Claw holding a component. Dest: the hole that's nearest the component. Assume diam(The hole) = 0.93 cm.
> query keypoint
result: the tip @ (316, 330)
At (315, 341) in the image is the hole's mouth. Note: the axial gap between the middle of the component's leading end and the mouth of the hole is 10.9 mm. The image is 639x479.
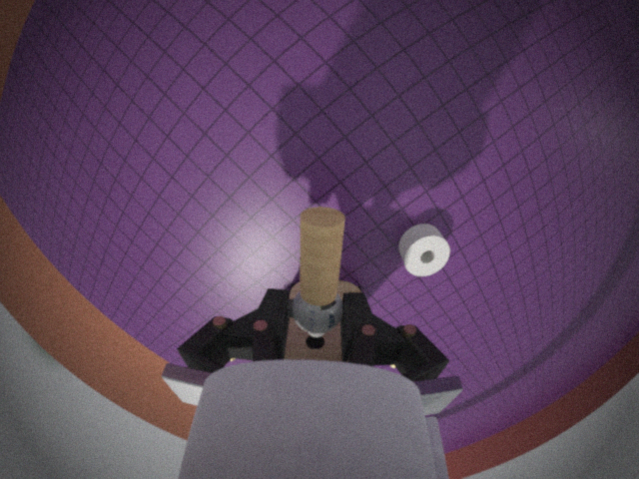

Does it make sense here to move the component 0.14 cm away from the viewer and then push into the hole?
Yes. It's already straight, so go ahead.

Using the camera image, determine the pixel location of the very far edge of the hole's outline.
(315, 334)

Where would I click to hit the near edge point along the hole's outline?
(314, 349)

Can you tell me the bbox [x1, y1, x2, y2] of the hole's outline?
[305, 334, 324, 349]

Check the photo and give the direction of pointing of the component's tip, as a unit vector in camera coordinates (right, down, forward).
[-0.04, 0.85, 0.52]

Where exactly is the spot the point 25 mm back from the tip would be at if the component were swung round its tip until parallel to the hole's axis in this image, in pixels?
(318, 289)

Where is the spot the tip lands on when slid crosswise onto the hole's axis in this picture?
(315, 327)

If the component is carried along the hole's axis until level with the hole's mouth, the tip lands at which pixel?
(315, 344)
